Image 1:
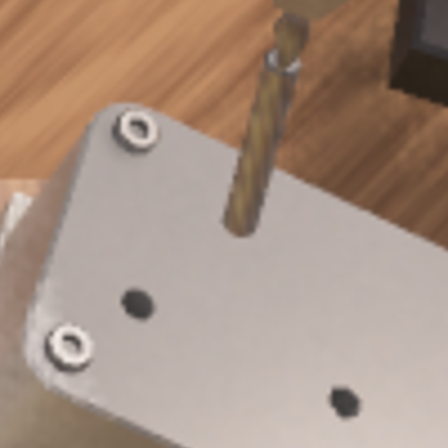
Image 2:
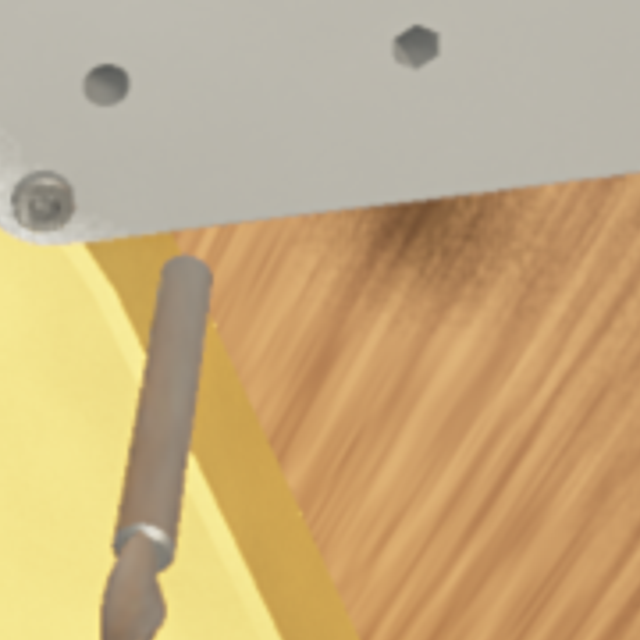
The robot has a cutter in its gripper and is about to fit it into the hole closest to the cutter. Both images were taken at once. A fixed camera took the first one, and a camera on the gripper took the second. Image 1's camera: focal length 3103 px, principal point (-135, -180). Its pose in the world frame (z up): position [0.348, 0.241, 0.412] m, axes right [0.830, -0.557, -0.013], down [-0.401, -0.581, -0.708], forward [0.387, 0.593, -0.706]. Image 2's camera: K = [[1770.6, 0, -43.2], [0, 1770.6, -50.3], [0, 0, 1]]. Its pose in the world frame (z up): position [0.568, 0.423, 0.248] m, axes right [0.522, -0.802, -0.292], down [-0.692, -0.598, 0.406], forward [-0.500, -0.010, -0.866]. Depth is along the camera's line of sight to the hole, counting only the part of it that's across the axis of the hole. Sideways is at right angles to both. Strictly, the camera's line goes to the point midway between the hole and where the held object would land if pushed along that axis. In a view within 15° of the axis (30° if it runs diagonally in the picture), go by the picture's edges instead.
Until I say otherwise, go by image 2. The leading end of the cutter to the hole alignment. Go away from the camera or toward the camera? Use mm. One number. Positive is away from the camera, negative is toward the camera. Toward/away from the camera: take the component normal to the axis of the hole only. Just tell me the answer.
-3.4
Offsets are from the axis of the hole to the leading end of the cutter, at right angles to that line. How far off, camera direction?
3.4 mm too far from the camera.
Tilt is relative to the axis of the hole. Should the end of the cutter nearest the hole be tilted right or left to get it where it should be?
left
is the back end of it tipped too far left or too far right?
left
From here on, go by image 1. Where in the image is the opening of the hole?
(138, 304)
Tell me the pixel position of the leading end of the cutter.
(239, 225)
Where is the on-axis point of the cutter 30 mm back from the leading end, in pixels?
(285, 52)
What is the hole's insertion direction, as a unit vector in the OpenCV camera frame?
[-0.33, 0.59, 0.74]
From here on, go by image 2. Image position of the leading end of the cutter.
(187, 274)
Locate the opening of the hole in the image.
(106, 85)
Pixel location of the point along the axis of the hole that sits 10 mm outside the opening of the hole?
(123, 142)
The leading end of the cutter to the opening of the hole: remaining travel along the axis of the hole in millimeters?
25.0 mm
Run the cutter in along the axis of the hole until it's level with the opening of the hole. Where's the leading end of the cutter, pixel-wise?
(134, 112)
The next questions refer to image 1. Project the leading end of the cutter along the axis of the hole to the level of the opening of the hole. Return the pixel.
(149, 333)
